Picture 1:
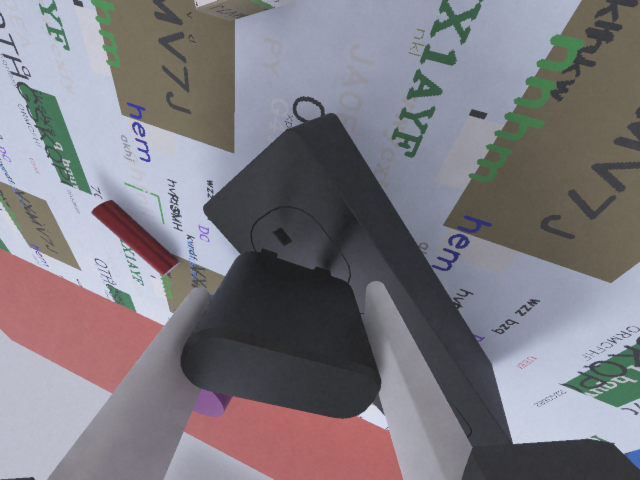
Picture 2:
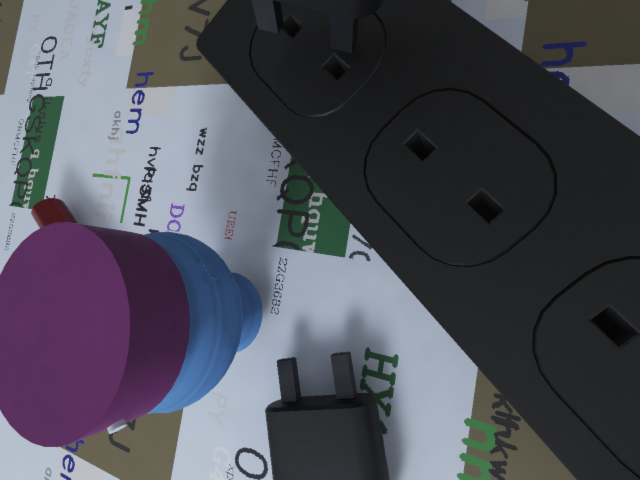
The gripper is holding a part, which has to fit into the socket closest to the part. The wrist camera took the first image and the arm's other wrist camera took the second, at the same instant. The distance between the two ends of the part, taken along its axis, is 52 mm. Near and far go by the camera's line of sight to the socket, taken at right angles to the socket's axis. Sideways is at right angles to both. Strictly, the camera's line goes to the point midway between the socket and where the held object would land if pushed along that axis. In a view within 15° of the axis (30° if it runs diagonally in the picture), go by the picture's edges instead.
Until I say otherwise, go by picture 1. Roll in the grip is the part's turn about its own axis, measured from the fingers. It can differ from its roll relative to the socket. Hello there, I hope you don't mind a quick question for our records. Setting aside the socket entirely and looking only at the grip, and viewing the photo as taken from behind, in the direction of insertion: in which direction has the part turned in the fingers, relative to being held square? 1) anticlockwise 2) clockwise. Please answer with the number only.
2
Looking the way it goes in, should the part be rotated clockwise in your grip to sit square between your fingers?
No
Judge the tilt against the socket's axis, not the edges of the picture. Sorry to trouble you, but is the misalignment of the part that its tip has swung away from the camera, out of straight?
Yes
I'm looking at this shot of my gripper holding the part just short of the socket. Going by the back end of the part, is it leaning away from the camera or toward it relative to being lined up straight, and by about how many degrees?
Toward the camera, 20.3°
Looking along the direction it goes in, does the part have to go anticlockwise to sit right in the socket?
No
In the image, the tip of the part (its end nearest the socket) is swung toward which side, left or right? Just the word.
left
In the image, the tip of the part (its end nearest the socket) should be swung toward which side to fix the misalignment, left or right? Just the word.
right
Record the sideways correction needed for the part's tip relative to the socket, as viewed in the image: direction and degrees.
Right, 12.8°
